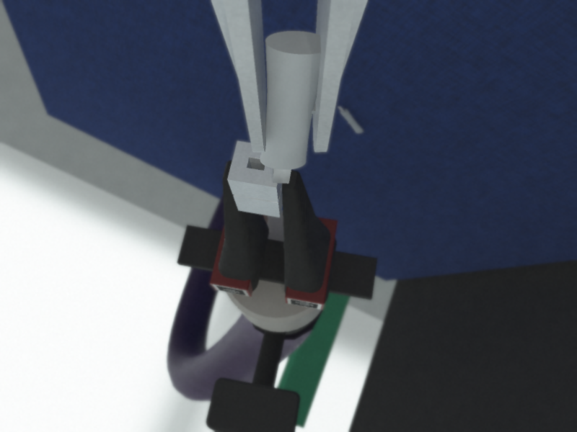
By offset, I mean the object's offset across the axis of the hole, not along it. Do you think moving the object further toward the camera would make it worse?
Yes
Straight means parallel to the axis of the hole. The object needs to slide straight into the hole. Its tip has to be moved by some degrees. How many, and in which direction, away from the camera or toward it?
3 degrees, away from the camera.
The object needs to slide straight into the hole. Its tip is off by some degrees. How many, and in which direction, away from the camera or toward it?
3 degrees, toward the camera.
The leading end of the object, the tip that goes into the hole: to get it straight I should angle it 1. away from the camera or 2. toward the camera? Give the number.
1
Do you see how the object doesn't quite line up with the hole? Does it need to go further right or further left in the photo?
It needs to go further left.
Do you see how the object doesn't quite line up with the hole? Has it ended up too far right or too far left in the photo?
It's ended up too far right.
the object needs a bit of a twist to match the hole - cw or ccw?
cw
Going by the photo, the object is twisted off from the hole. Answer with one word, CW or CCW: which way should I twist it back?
CW
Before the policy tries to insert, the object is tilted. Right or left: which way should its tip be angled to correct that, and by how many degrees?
Right, 6 degrees
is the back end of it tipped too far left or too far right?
right
